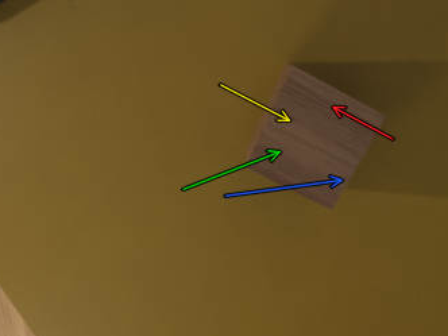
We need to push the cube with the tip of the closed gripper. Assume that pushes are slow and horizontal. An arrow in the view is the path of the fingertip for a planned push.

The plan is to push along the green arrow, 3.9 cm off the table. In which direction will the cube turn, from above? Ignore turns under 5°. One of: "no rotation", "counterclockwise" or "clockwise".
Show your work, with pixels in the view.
The push goes from (183, 189) to (279, 151).
In the view, it goes mostly right.
The center of mass is at (308, 134). Projected to the push's height, it's at (311, 138).
The push's line passes through the center of mass.
Pushing right, through the center of mass, slides it with almost no turn.
Answer: no rotation
